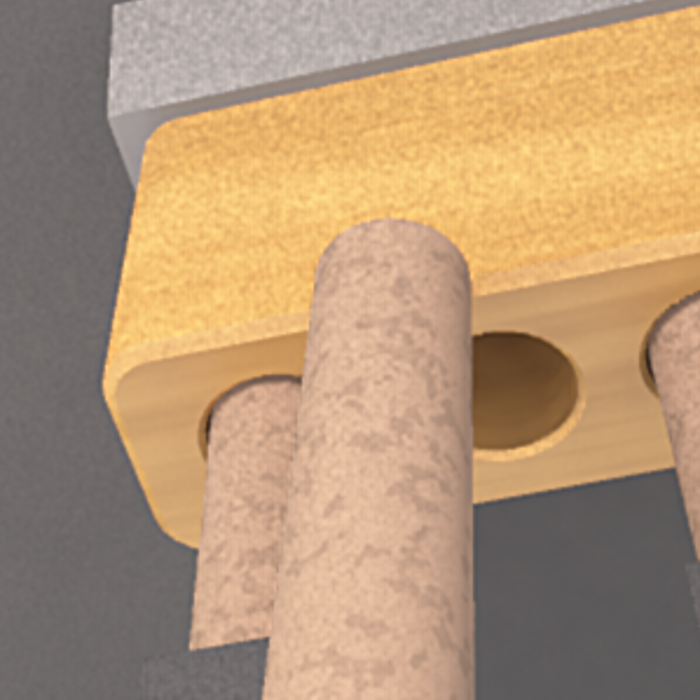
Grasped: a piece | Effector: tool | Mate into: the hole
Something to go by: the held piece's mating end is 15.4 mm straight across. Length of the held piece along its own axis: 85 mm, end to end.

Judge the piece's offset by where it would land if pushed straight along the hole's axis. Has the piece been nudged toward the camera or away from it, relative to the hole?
Toward it
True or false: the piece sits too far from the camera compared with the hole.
False
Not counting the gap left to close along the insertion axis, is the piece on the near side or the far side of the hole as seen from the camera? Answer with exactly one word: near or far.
near
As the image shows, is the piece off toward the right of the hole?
No
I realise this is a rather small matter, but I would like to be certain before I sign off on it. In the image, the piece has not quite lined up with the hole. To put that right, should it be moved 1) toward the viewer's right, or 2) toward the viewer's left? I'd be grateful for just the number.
1
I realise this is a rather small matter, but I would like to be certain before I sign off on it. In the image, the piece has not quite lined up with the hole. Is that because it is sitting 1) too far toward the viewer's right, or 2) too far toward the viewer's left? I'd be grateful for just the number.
2
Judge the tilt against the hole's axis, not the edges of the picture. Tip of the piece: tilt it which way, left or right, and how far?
4° to the left
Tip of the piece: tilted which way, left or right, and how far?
4° to the right
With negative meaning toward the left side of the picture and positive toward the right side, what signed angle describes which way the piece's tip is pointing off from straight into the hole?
+4°
